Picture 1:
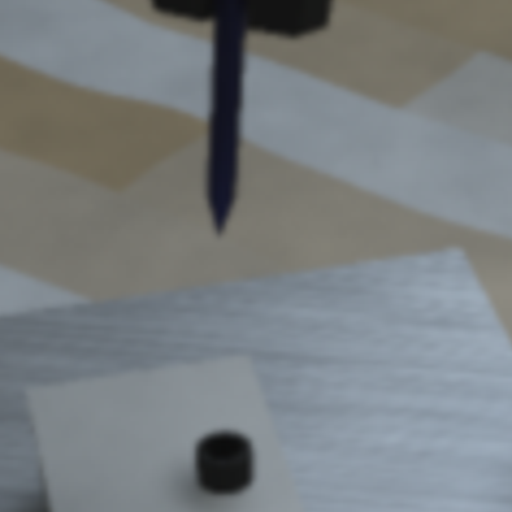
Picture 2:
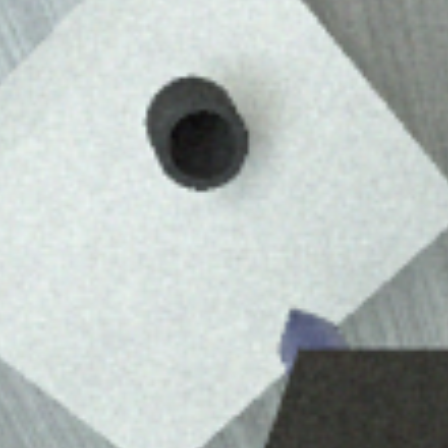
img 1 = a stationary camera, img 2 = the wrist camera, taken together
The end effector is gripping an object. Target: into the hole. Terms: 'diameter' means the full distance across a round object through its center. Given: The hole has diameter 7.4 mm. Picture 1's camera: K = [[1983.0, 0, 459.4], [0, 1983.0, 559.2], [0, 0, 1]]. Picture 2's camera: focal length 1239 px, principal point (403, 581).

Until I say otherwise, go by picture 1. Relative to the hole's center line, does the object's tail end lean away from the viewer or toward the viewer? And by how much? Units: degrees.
1.4° toward
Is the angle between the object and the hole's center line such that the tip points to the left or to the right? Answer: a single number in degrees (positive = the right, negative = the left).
-6.4
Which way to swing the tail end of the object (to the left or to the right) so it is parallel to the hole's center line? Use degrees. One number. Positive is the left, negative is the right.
6.4
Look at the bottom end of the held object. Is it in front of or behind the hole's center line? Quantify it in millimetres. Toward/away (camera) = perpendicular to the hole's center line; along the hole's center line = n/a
1 mm in front
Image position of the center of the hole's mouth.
(223, 446)
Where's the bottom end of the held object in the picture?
(219, 234)
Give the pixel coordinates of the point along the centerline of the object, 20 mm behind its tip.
(224, 123)
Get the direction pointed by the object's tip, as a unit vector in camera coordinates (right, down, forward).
[-0.13, 0.74, 0.66]
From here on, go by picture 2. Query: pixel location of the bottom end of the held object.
(293, 312)
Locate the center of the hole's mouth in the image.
(202, 145)
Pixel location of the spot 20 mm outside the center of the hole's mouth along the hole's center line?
(238, 221)
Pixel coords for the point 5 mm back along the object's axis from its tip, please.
(305, 335)
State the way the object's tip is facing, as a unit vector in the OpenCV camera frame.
[-0.25, -0.53, 0.81]
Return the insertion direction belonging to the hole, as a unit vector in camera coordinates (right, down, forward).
[-0.29, -0.61, 0.73]
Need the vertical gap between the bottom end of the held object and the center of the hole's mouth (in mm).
44
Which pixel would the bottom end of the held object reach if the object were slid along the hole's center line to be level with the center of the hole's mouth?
(200, 122)
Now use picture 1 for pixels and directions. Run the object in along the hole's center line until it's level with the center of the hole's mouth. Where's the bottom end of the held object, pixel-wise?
(236, 450)
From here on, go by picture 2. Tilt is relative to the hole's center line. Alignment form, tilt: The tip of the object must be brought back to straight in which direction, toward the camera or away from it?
The tip must be brought back 6.5° toward the camera.
